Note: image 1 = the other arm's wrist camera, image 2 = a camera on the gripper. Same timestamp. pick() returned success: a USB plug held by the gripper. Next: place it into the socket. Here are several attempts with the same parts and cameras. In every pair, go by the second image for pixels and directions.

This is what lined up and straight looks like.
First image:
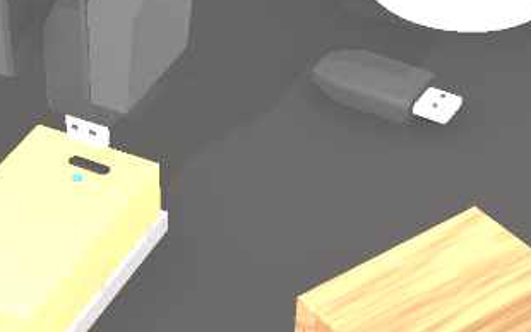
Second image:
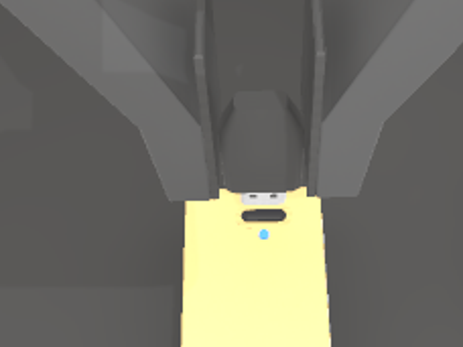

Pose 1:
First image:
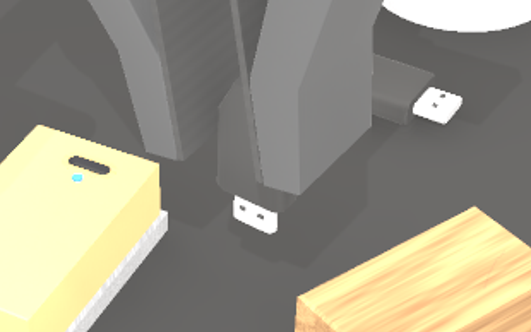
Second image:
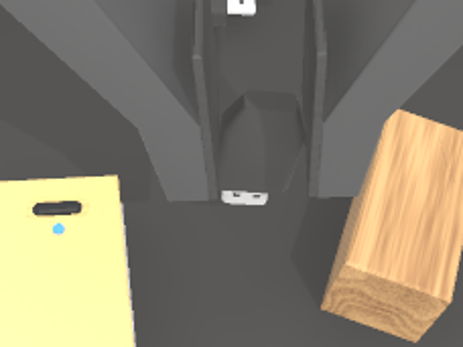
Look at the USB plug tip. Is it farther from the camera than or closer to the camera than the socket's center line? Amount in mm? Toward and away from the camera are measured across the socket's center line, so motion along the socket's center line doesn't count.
farther, 5 mm
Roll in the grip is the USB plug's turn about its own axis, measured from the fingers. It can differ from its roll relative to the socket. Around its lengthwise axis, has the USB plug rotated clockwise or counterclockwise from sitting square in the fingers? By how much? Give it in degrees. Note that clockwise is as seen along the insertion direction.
0.0 degrees
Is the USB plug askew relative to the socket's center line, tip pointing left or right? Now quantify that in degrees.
0.0 degrees
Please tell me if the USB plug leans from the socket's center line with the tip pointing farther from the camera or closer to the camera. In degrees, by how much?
0.0 degrees
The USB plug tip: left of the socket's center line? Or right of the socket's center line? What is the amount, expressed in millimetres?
right, 33 mm
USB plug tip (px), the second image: (243,199)

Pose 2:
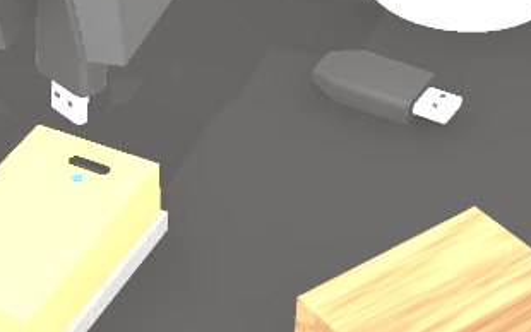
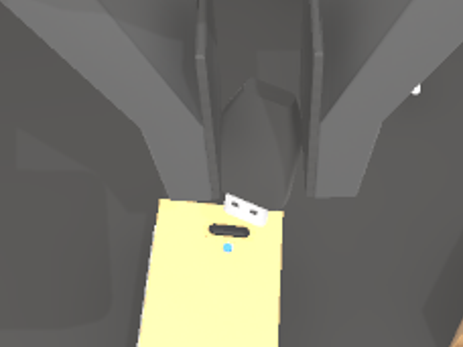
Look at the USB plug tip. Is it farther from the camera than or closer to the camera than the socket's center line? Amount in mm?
closer, 8 mm
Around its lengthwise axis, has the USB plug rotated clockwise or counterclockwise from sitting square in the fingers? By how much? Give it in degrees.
clockwise, 24.1 degrees
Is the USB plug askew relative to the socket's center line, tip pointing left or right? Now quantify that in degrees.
left, 0.8 degrees
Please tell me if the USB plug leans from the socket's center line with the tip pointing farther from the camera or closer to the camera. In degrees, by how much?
closer, 7.4 degrees
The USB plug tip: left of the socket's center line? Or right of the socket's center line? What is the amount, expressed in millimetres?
right, 3 mm
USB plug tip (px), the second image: (244,216)

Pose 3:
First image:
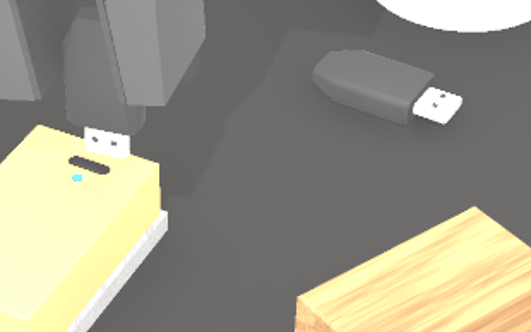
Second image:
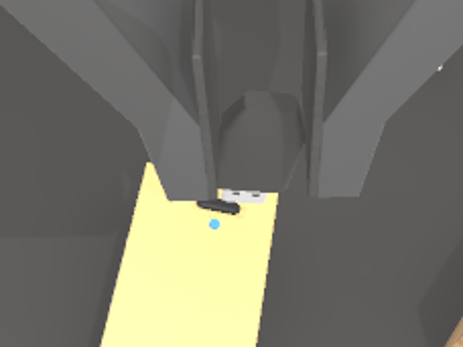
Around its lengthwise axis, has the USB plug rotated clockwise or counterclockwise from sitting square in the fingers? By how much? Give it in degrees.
clockwise, 0.1 degrees
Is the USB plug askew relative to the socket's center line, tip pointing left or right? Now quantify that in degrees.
0.0 degrees
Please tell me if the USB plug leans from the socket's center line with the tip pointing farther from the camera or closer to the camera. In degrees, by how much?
0.0 degrees
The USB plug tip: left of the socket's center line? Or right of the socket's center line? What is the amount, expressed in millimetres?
right, 4 mm
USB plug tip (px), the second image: (243,197)

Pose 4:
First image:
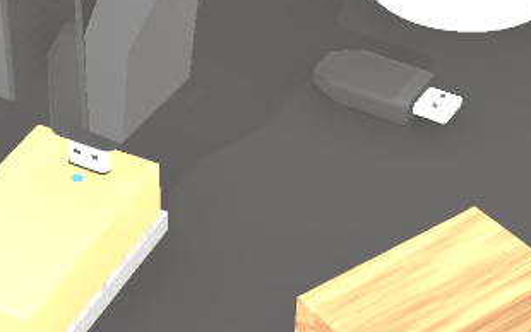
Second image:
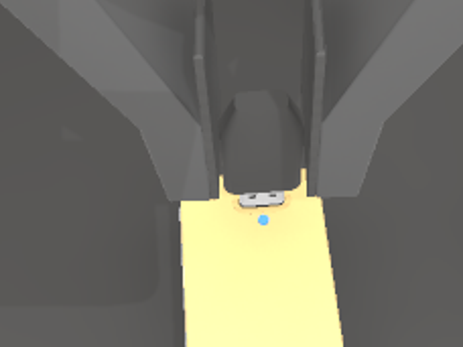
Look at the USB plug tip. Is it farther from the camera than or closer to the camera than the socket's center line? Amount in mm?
0 mm
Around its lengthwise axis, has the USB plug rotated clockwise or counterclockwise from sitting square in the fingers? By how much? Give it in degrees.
counterclockwise, 4.0 degrees
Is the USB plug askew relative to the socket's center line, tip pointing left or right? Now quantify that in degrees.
left, 0.7 degrees
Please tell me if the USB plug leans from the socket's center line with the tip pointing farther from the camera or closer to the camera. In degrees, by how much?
0.0 degrees
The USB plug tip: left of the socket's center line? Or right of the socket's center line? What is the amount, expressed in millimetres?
0 mm
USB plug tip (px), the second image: (261,199)

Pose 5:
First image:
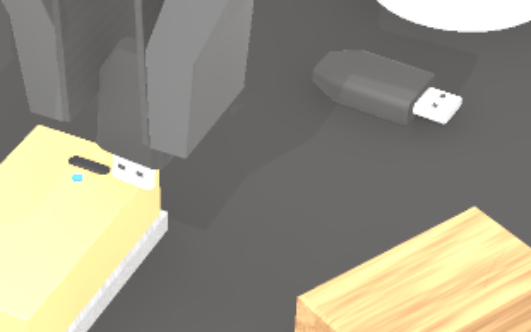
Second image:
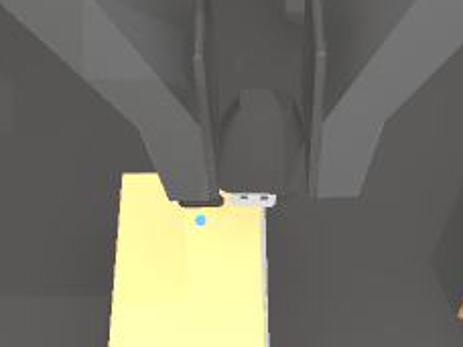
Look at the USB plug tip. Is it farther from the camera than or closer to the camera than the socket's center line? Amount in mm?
closer, 1 mm
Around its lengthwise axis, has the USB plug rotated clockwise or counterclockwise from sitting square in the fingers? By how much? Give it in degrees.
counterclockwise, 0.1 degrees
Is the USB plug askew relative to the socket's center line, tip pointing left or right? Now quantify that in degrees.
left, 4.1 degrees
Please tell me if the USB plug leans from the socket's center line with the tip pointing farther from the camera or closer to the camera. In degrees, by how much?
closer, 0.7 degrees
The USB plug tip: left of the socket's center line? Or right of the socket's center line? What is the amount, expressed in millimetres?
right, 9 mm
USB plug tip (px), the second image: (252,201)
